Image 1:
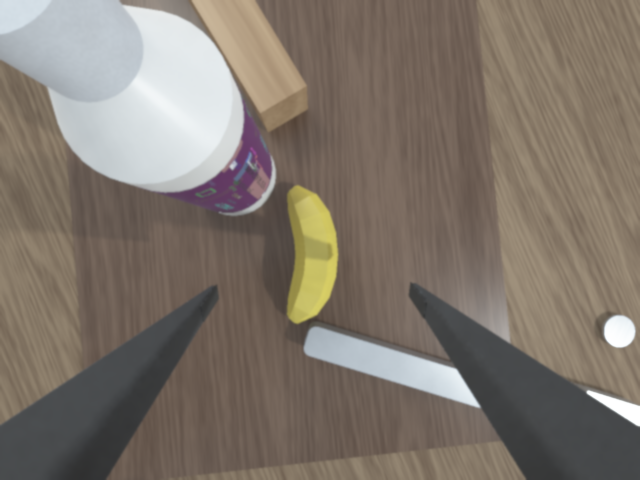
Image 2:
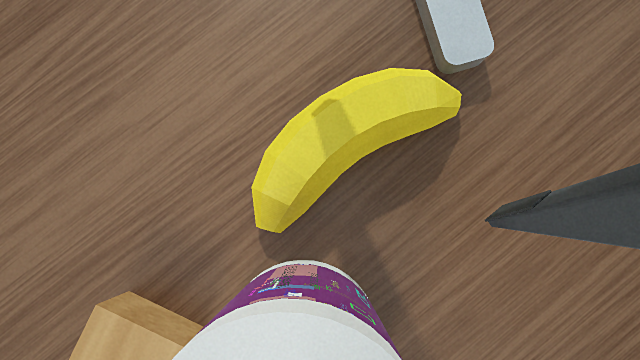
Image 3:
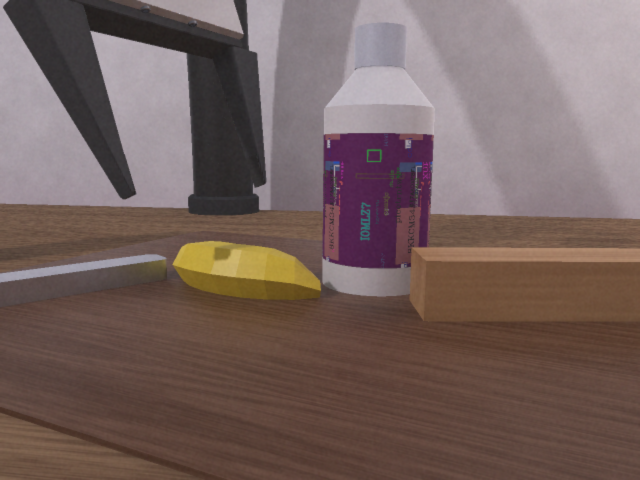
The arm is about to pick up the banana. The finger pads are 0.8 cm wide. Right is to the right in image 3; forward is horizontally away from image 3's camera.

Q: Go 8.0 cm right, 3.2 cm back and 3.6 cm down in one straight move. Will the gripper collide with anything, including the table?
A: Yes
